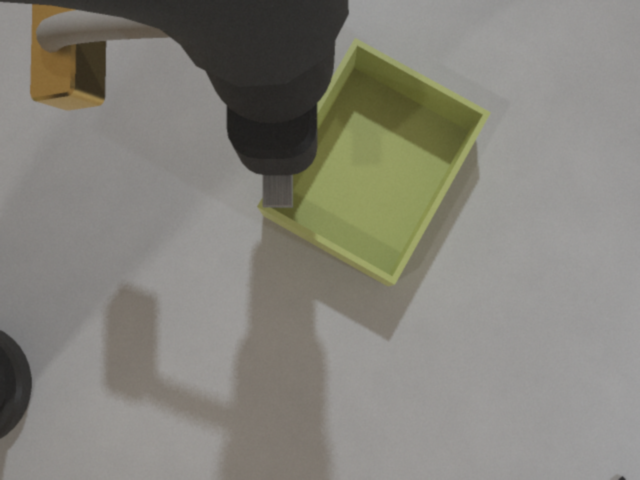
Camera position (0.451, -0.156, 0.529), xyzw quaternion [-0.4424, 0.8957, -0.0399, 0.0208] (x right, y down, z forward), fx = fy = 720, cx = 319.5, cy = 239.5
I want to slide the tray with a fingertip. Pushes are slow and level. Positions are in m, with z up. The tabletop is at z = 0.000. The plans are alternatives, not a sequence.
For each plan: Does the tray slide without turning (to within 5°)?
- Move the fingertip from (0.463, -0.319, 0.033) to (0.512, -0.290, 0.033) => No
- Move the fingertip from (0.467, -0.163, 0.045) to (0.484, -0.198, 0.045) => Yes
